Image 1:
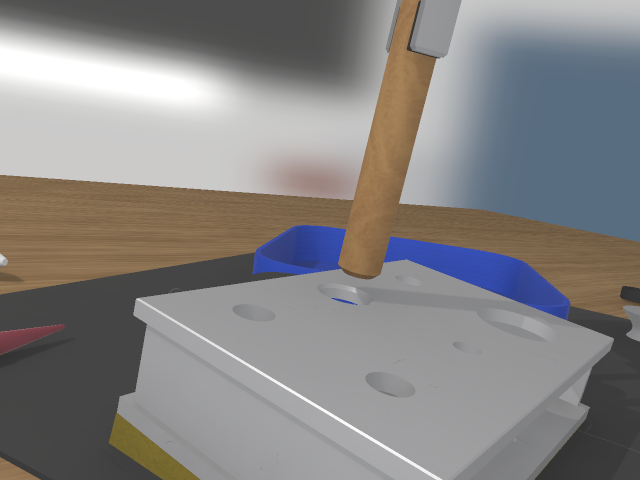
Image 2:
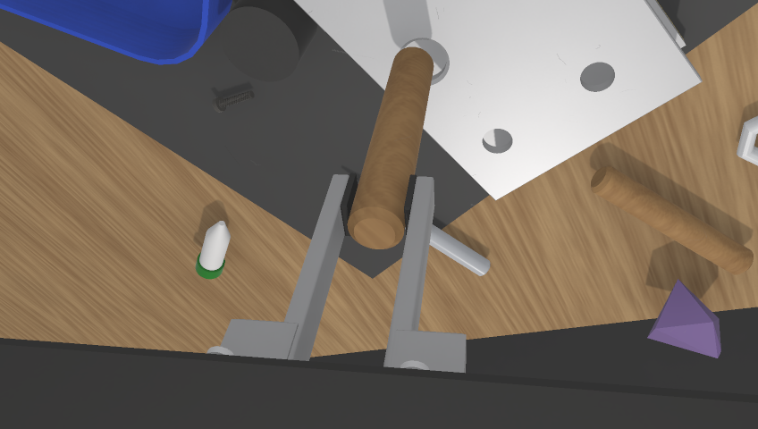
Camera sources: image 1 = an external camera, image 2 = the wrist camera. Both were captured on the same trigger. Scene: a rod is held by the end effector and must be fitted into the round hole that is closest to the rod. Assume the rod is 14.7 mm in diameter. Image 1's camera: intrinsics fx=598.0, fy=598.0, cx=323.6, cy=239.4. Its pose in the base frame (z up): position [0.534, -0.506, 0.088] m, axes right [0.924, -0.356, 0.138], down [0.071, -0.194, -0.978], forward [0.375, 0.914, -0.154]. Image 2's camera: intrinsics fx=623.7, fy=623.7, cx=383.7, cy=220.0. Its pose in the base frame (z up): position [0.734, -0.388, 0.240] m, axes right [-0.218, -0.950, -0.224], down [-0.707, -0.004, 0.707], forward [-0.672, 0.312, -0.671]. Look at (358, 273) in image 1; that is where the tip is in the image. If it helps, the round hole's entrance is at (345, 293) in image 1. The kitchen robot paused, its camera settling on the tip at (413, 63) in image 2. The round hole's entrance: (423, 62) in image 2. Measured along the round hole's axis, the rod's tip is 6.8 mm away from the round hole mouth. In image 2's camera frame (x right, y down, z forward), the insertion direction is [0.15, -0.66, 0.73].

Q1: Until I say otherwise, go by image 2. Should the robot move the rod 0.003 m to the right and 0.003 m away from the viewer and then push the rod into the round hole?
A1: Yes. It's already straight, so go ahead.

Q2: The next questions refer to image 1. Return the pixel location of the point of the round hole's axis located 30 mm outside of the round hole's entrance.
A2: (367, 207)

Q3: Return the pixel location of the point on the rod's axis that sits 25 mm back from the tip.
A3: (375, 202)

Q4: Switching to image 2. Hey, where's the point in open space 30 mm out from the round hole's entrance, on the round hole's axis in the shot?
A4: (413, 105)

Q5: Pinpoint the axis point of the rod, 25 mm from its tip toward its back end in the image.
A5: (405, 99)

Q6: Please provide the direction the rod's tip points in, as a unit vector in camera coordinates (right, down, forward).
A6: [0.15, -0.66, 0.73]

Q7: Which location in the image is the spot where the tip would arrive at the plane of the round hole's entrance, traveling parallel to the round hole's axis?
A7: (416, 54)

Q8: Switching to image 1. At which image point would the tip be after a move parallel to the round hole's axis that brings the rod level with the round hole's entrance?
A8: (353, 292)

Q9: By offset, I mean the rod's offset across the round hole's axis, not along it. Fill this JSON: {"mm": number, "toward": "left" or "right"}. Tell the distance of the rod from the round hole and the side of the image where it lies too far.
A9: {"mm": 2, "toward": "right"}

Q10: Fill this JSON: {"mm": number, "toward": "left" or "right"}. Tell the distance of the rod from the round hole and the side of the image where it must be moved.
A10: {"mm": 2, "toward": "left"}
